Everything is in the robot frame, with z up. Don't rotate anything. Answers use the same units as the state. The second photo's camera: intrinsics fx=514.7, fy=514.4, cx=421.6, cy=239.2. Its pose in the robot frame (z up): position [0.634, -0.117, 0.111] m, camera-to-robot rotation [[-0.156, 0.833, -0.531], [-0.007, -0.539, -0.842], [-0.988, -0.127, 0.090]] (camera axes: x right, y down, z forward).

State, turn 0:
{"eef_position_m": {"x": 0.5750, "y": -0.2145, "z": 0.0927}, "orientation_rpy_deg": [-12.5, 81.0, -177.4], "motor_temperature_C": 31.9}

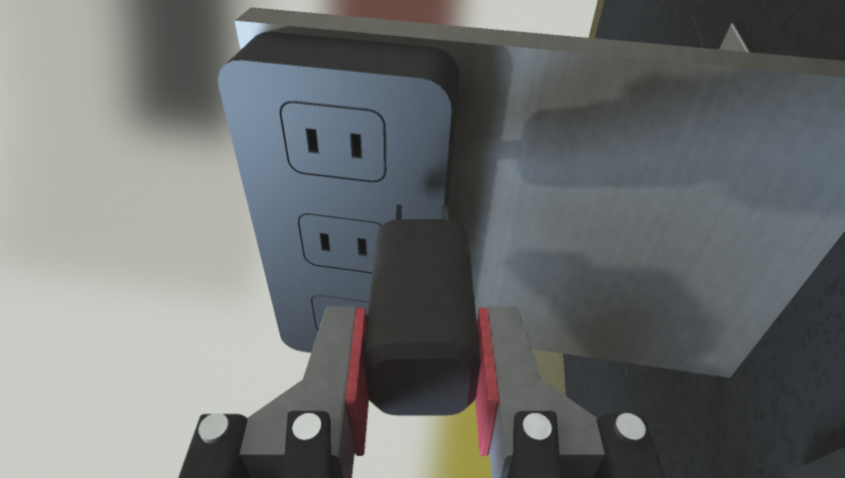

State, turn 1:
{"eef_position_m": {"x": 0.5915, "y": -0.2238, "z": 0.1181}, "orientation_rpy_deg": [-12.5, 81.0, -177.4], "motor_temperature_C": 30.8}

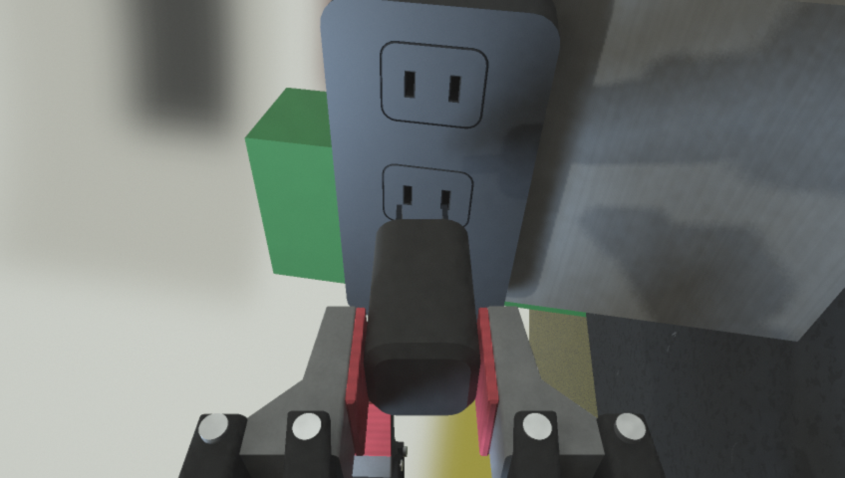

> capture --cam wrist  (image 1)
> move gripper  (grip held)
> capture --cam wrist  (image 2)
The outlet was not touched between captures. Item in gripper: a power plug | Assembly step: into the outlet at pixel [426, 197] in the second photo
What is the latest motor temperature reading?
30.8 C
